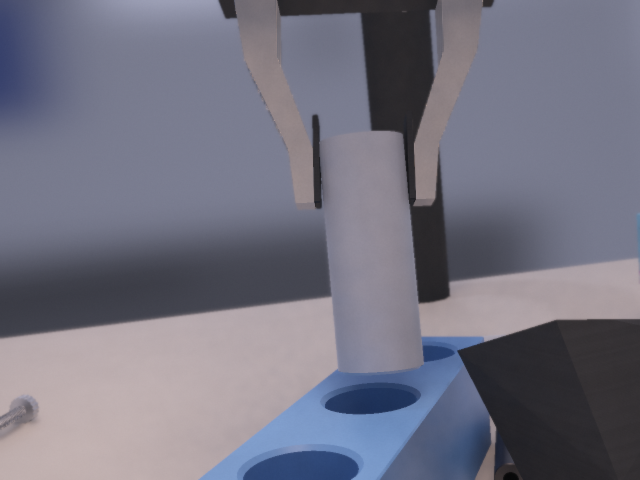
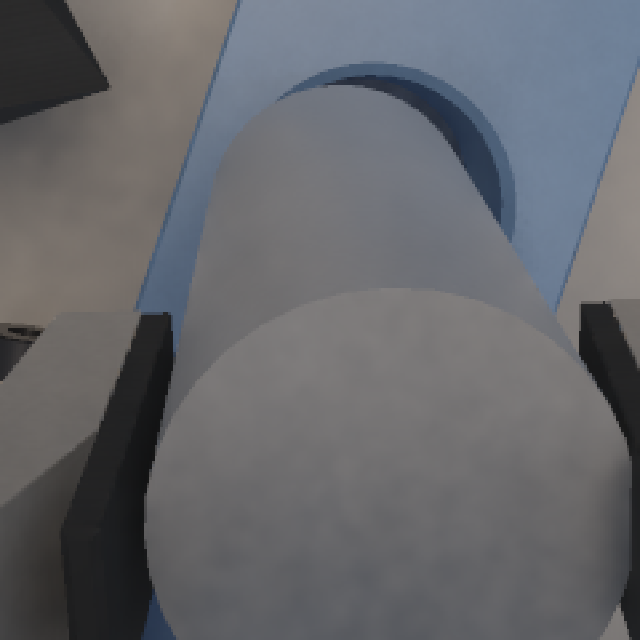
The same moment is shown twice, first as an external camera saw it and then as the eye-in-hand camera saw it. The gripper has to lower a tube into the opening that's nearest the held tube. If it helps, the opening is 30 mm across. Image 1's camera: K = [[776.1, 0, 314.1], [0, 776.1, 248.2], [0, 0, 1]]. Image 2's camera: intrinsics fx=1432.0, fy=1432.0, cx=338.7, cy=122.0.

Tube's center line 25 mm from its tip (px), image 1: [374, 292]
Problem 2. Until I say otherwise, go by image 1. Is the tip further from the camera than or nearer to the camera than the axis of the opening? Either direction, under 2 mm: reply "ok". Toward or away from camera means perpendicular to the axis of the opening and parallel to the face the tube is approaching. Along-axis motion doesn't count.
ok
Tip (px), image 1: [381, 369]
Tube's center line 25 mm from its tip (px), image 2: [350, 276]
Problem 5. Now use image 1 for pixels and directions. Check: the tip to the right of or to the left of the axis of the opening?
Right
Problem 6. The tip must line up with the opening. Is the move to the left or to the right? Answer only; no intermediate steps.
Left
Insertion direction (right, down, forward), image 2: [-0.04, -0.02, 1.00]
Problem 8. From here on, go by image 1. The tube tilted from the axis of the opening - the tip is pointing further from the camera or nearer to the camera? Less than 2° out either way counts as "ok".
Nearer
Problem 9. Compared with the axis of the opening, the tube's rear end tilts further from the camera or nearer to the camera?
Further
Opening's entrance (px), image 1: [370, 397]
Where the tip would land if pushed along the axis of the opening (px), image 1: [383, 396]
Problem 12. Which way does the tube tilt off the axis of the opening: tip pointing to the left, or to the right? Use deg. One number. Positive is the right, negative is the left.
0
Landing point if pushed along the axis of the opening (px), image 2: [336, 204]
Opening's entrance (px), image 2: [373, 206]
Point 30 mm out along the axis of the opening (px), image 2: [392, 231]
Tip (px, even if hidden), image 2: [338, 211]
